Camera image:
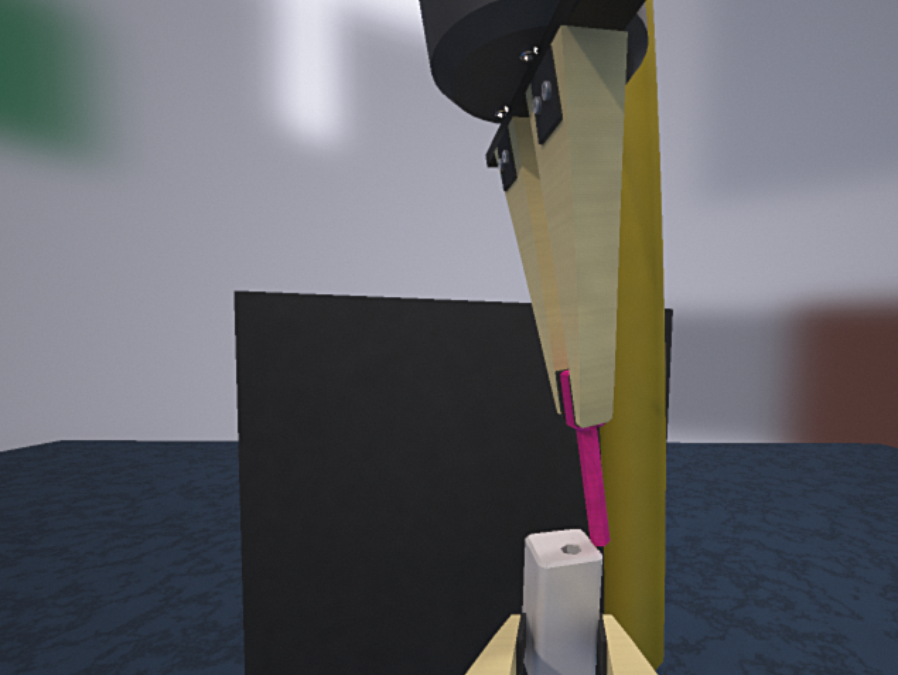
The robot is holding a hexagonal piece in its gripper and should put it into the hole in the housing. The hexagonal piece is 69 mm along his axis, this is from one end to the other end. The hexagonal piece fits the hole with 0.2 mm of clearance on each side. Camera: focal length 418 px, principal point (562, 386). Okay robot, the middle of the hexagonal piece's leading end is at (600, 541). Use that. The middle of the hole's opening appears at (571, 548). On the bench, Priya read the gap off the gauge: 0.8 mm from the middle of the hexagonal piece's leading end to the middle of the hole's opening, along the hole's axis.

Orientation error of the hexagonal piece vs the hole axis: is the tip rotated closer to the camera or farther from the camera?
farther
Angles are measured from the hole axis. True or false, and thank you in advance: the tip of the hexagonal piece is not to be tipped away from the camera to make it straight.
True
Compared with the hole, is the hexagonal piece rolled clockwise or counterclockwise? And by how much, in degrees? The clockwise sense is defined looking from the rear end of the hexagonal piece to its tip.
Unclear from this view: somewhere between 18 degrees clockwise and 15 degrees counterclockwise. A closer look or another angle would help.
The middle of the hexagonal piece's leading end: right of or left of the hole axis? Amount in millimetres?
right, 11.2 mm
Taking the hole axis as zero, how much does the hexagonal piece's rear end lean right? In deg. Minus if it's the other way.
-10
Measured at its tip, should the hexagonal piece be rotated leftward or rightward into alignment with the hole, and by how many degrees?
Leftward, 10°
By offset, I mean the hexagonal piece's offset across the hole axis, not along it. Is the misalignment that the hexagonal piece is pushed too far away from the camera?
Yes
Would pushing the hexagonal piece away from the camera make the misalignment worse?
Yes
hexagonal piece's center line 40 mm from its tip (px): (588, 446)
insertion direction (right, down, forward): [-0.05, 0.99, 0.13]
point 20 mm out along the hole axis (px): (573, 499)
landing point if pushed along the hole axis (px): (600, 543)
